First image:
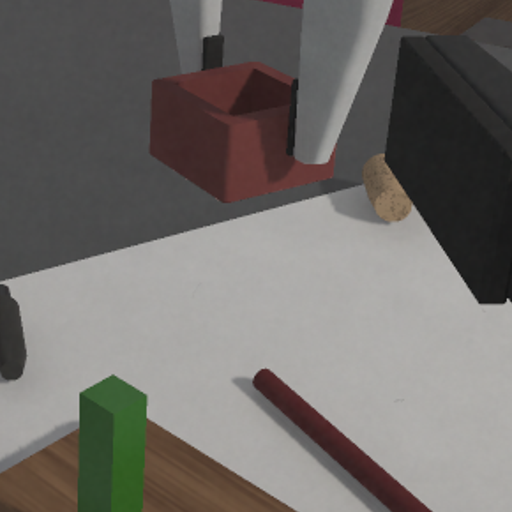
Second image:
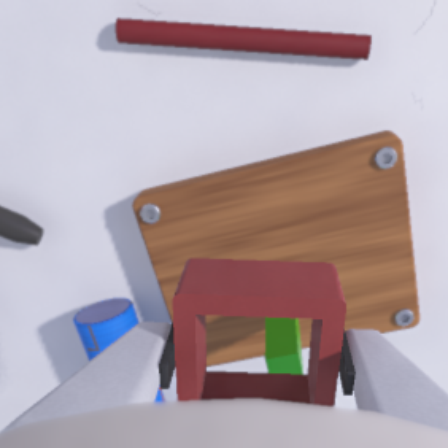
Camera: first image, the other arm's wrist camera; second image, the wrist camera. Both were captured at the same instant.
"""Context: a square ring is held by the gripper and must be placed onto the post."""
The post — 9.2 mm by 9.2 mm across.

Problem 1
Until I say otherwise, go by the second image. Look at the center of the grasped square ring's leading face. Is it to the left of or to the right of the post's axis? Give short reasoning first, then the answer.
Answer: Leading end at [258, 327], post at [284, 370]
Gap along the axis ≈ 38.4 mm
Pushed straight on, it lands at [261, 256]
Its miss has a component of 22.1 px left
Scale that way ≈ 3.89 px/mm
Offset = 22.1 / 3.89 = 5.7 mm
Answer: left
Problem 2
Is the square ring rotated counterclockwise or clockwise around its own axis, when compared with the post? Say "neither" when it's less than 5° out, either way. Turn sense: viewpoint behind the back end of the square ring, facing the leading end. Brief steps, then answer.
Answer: Across its leading end, its midline runs from [187, 324] to [329, 330]
Matched to the post, that would run from [190, 341] to [328, 313]
So it's rolled about 15° clockwise
Answer: clockwise
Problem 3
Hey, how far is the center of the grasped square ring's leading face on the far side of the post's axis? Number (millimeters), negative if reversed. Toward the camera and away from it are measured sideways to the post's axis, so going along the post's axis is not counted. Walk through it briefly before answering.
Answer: The second image: leading end at [258, 327], post at [284, 370]
The first image: leading end at [239, 165], post at [113, 393]
Let g be the gap along the axis, d the offset away from the second image's camera, and s the offset to the right in the second image
s ≈ -5.7 mm
In the second image it looks -8.3 mm out along the axis: 0.52 g + 0.85 d + 0.03 s = -8.3
In the first image it looks 45.0 mm out along the axis: 0.82 g - 0.33 d - 0.47 s = 45.0
Solving: g = 38.3 mm, d = -33.0 mm
Answer: -33.0
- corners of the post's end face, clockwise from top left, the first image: [79, 392], [113, 374], [147, 395], [114, 414]
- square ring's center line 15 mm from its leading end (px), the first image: [243, 94]
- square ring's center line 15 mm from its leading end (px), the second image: [256, 369]
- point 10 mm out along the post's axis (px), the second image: [285, 391]
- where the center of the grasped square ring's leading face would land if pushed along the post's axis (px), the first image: [227, 333]
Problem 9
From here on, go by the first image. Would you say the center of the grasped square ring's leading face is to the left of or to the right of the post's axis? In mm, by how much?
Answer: right, 21.9 mm
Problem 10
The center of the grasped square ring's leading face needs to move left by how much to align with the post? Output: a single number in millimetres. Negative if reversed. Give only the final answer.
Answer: 21.9
